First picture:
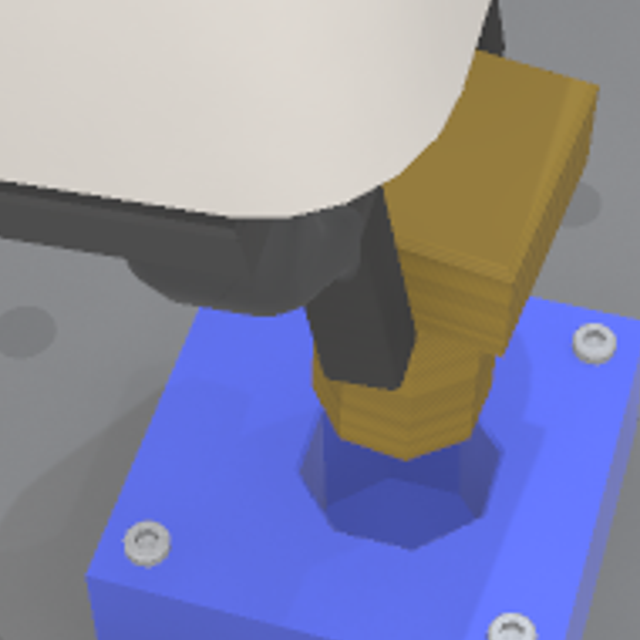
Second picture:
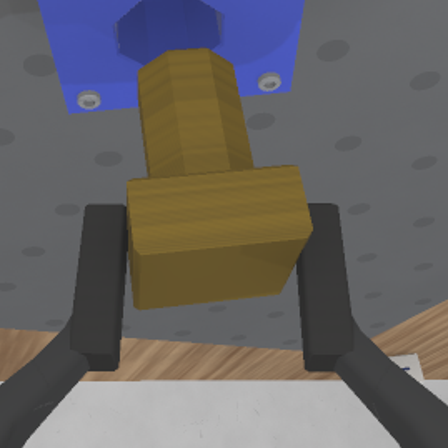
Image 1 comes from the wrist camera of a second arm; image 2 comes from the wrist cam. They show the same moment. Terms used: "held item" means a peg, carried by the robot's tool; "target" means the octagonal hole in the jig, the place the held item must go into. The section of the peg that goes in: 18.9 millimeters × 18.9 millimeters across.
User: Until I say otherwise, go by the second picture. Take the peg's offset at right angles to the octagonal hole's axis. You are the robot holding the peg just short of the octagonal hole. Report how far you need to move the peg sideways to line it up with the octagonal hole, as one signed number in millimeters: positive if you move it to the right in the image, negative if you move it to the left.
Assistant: -1.8 mm

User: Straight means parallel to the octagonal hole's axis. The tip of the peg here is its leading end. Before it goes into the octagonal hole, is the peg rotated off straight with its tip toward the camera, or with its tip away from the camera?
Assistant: It's rotated with its tip toward the camera.

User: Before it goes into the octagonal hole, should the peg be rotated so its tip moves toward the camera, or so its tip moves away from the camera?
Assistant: It should be rotated so its tip moves away from the camera.
